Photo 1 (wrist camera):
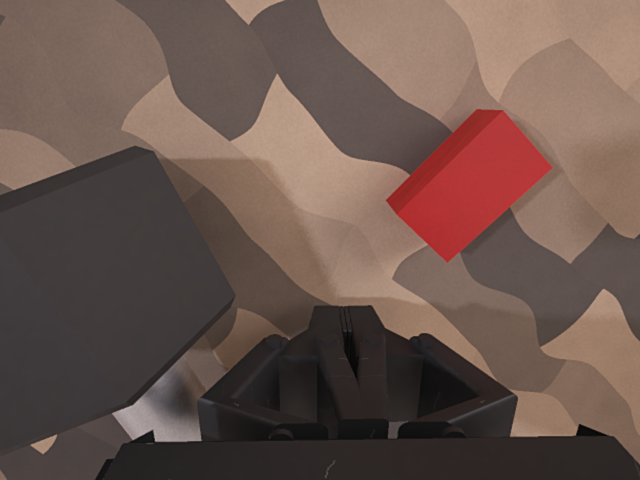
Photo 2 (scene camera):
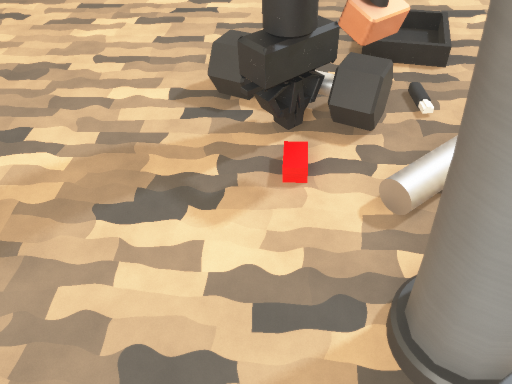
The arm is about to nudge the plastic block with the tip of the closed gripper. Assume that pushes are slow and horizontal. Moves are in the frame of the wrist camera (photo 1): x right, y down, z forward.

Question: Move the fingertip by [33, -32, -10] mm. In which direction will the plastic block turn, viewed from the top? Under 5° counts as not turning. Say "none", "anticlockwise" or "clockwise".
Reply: anticlockwise
